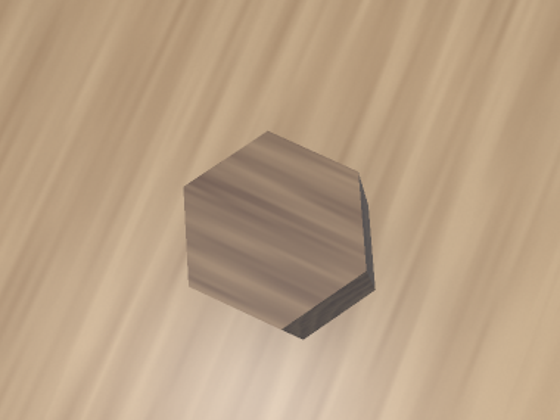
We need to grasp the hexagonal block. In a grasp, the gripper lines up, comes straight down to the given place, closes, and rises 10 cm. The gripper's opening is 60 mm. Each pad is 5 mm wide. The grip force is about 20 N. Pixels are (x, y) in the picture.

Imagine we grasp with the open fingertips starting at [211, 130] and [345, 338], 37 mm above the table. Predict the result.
The fingers miss it, and close on air.
